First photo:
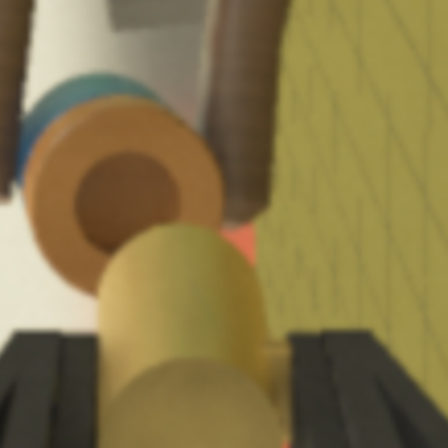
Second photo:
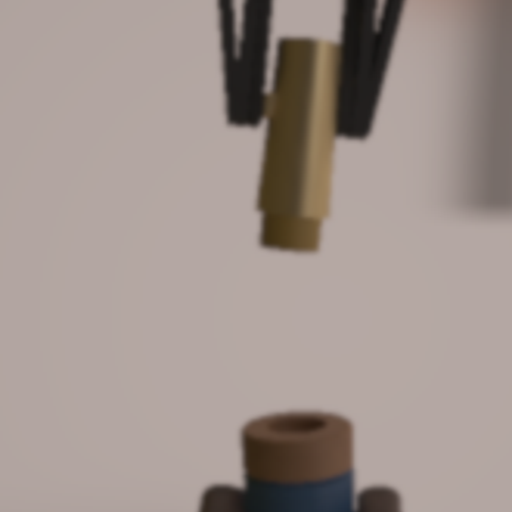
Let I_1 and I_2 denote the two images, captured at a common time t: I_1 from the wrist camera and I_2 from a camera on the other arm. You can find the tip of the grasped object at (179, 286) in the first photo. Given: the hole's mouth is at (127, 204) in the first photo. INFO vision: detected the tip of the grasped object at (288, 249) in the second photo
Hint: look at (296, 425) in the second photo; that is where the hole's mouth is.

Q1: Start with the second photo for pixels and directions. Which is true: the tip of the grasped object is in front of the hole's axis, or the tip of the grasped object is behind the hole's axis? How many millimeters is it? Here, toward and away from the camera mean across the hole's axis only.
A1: 0.0 mm
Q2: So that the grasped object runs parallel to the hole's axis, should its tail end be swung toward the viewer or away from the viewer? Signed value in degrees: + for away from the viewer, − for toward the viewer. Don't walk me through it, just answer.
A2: -1
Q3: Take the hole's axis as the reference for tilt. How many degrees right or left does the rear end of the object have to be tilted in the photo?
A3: 8° left.
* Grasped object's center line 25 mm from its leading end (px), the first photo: (188, 410)
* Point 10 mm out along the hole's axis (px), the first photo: (143, 230)
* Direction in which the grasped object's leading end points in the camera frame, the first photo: [0.00, -0.02, 1.00]
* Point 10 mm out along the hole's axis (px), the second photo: (294, 362)
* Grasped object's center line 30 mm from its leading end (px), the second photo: (309, 46)
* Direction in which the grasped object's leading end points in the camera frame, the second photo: [-0.11, 0.98, 0.14]
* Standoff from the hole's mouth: 27.4 mm
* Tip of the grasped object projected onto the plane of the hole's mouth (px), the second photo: (296, 425)
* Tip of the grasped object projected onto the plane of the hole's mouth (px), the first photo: (128, 204)
